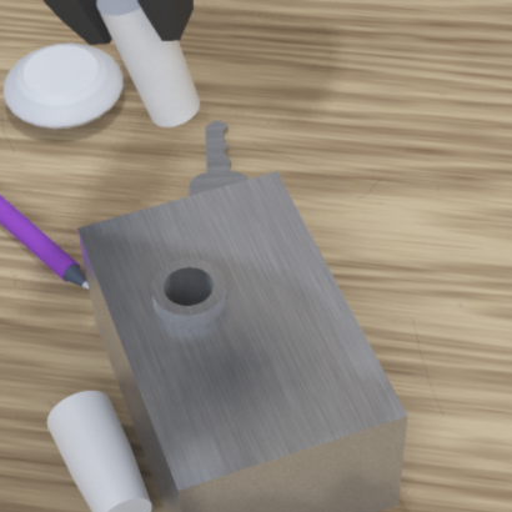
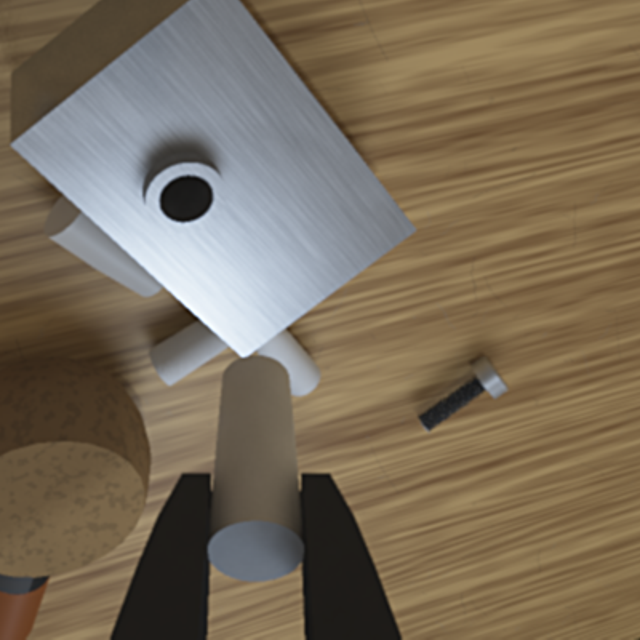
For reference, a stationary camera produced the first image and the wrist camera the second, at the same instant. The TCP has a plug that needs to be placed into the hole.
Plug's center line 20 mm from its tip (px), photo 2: (256, 473)
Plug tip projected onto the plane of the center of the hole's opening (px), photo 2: (191, 197)
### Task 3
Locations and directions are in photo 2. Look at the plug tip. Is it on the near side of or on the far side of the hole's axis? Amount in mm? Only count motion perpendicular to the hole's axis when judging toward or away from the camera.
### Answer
0.1 mm to the near side
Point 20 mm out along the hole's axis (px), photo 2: (202, 244)
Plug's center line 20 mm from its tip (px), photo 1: (147, 42)
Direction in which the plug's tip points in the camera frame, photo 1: [0.28, 0.64, 0.72]
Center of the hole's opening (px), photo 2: (186, 199)
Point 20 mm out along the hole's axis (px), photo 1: (183, 237)
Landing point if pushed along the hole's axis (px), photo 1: (192, 286)
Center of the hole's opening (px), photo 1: (188, 286)
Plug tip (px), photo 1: (175, 109)
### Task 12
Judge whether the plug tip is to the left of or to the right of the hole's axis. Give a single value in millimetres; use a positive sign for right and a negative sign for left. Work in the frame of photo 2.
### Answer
1.2
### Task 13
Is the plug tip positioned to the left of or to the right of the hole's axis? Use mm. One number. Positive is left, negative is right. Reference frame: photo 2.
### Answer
-1.2
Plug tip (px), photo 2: (256, 380)
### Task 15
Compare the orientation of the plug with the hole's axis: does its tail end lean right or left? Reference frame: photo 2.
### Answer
Left
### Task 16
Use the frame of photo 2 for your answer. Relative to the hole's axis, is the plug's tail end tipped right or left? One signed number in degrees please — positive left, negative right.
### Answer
14
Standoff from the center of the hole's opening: 64.6 mm
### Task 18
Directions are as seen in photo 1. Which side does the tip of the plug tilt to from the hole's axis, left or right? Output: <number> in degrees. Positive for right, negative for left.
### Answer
14
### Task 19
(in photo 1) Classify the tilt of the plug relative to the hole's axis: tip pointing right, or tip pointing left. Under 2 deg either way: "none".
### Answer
Right
